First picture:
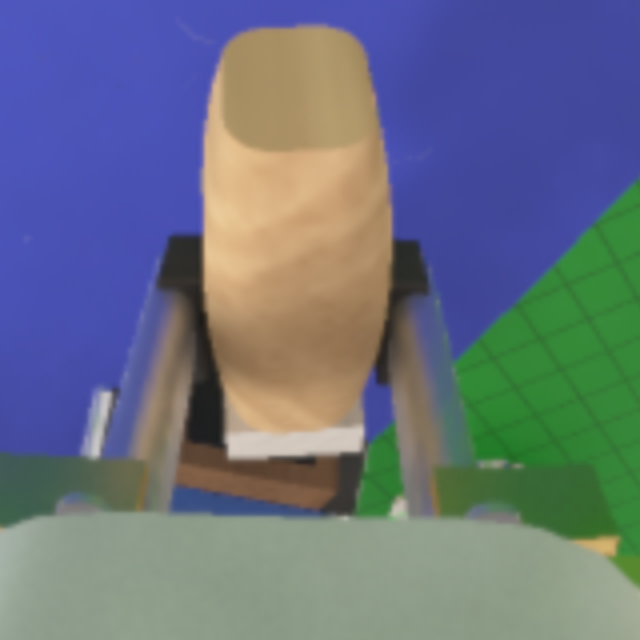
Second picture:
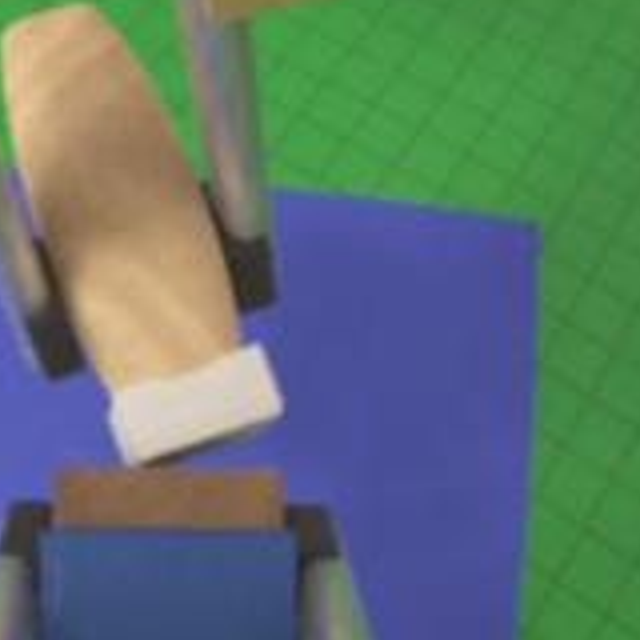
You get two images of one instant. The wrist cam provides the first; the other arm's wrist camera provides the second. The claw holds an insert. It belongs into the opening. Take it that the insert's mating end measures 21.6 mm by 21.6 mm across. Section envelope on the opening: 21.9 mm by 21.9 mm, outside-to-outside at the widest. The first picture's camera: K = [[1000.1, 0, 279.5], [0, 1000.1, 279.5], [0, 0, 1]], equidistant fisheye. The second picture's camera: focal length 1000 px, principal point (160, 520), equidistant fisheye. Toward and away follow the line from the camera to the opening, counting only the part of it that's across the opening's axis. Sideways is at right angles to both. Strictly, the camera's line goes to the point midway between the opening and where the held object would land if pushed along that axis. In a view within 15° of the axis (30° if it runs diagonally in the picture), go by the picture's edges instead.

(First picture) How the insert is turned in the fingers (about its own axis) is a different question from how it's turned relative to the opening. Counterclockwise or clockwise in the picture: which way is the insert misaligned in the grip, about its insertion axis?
counterclockwise
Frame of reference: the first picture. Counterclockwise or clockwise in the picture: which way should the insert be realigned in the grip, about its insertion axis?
clockwise
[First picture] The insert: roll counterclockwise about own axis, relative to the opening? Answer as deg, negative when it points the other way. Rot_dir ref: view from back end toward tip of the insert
5
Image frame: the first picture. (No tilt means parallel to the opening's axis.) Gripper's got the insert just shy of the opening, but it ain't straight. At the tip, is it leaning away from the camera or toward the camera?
Away
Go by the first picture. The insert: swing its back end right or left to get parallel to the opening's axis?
right
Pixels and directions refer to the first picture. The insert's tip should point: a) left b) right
a
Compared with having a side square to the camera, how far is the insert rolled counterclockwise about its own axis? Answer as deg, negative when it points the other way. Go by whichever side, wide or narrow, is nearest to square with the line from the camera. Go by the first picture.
5
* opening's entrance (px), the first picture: (253, 395)
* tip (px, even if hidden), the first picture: (290, 401)
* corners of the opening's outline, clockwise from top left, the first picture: (197, 329), (312, 355), (312, 463), (188, 439)
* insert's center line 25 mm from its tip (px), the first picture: (292, 319)
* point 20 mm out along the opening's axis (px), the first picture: (295, 335)
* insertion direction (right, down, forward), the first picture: [-0.35, 0.56, 0.75]
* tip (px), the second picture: (203, 447)
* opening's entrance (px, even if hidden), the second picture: (169, 480)
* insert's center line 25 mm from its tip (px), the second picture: (146, 294)
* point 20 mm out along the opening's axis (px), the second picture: (170, 350)
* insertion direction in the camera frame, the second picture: [-0.01, 1.00, -0.08]
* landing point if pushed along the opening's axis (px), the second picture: (202, 478)
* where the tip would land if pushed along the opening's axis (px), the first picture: (280, 413)
